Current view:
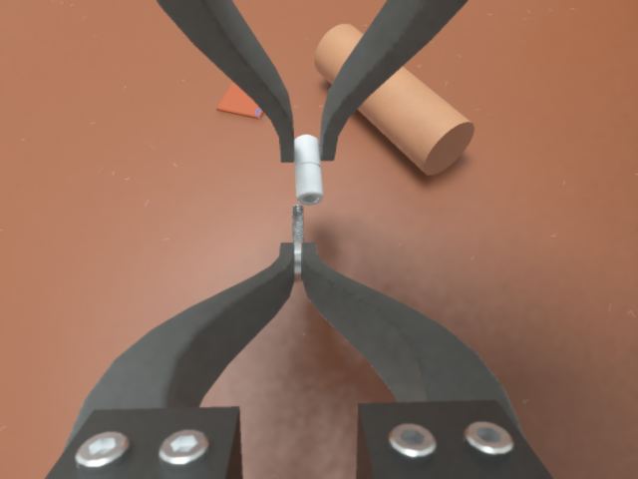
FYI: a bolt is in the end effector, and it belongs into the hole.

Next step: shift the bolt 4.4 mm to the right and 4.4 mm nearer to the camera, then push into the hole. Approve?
Not yet. Tilt the bolt's back end 3° to the right, pivoting on its tip. Then make that move, and push it straight in.
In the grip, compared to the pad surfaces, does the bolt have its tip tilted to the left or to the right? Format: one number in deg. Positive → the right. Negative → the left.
0
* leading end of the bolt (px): (297, 206)
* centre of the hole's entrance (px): (310, 199)
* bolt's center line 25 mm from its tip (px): (298, 274)
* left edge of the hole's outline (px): (302, 199)
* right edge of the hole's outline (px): (317, 198)
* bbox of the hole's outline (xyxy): [302, 195, 317, 203]
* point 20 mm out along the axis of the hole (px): (314, 253)
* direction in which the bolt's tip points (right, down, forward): [-0.03, -0.91, 0.40]
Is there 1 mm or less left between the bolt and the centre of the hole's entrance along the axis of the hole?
yes
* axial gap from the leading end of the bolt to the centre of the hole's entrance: 0.2 mm
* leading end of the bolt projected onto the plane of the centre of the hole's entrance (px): (297, 206)
